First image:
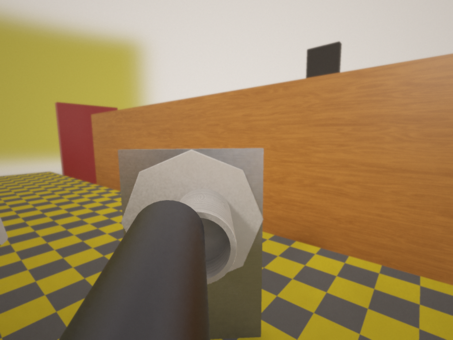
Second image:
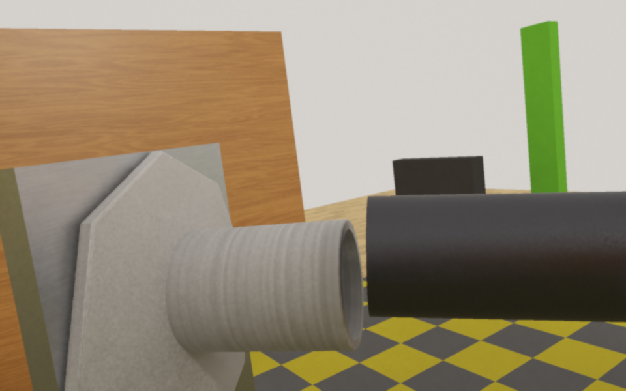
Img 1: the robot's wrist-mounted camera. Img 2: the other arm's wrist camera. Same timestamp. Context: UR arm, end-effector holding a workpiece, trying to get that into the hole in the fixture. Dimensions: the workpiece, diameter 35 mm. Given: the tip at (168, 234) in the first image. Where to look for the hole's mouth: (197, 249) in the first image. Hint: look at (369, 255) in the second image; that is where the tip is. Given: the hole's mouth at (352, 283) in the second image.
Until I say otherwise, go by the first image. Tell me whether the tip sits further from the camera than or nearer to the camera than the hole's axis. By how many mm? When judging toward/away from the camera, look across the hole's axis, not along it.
8 mm nearer
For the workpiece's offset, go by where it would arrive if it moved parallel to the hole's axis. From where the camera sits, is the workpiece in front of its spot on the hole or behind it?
in front
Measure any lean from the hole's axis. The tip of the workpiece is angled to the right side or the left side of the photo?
It is angled to the left side.
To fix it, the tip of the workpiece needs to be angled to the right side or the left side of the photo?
It needs to be angled to the right side.
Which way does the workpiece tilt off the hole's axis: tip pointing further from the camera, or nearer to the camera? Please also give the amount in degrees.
3.1° nearer
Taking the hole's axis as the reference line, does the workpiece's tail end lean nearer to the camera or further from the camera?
Further
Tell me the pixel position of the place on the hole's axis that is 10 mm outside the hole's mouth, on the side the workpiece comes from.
(196, 259)
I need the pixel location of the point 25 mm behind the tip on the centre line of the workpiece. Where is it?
(160, 264)
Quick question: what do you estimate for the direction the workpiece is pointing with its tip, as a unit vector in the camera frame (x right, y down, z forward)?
[-0.12, -0.21, 0.97]
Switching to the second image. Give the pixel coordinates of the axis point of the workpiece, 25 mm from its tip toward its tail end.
(457, 255)
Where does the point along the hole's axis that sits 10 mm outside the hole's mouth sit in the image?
(383, 281)
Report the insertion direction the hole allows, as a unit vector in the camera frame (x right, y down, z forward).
[-0.96, 0.09, 0.25]
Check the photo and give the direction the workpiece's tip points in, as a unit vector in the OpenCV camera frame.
[-0.99, 0.02, 0.17]
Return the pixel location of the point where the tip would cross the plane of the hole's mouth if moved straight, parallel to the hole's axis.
(341, 257)
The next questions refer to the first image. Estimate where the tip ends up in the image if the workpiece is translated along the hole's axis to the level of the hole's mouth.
(171, 227)
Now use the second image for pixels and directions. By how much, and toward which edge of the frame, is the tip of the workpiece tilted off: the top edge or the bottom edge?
3.2° toward the top edge
